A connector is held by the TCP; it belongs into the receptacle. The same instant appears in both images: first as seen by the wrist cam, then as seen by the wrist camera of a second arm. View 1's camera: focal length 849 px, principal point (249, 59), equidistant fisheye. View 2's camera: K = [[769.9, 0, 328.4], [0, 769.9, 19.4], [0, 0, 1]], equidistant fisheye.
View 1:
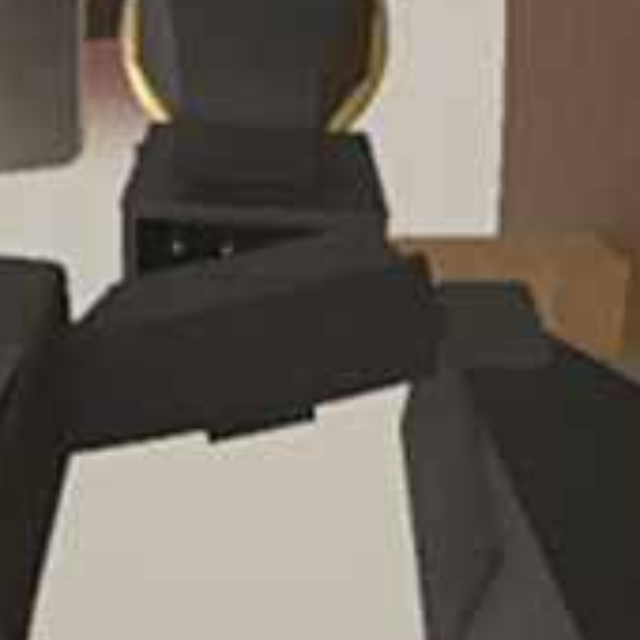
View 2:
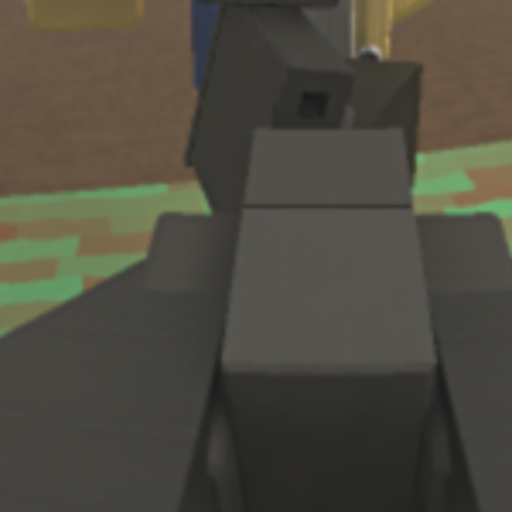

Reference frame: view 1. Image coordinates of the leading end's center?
(249, 293)
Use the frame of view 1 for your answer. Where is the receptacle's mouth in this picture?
(252, 258)
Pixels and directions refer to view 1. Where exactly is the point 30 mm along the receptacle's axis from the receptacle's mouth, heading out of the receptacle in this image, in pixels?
(243, 430)
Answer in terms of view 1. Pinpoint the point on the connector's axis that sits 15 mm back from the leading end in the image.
(246, 329)
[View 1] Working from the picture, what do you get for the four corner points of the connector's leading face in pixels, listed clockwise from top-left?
(108, 281), (371, 220), (390, 301), (129, 361)
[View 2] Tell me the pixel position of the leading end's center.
(292, 175)
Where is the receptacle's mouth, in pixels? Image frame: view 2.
(328, 260)
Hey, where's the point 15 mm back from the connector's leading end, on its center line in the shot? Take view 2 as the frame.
(254, 111)
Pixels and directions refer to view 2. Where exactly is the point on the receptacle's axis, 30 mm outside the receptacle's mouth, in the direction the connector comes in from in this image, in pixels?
(328, 105)
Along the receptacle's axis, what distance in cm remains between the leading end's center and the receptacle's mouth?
1.42 cm
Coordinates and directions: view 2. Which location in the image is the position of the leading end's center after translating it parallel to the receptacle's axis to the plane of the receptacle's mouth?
(286, 259)
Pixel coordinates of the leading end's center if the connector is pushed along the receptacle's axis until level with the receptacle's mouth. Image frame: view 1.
(252, 227)
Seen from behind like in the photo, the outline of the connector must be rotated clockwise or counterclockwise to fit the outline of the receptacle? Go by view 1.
clockwise
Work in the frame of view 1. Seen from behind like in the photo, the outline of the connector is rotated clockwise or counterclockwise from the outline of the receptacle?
counterclockwise
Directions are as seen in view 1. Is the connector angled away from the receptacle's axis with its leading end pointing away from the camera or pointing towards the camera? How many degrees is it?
21 degrees away
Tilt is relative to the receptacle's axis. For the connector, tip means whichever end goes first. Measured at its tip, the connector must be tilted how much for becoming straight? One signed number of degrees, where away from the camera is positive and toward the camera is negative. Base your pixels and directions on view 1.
-21°
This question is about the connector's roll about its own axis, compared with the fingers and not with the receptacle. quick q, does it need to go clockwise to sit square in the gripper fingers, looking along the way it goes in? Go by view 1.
yes
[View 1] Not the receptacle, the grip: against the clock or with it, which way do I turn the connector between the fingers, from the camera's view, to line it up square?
with
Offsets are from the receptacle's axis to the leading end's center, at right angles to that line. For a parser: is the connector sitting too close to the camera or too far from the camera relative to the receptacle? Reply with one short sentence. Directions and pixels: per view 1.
It is too close to the camera.
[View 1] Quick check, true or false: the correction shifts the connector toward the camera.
False
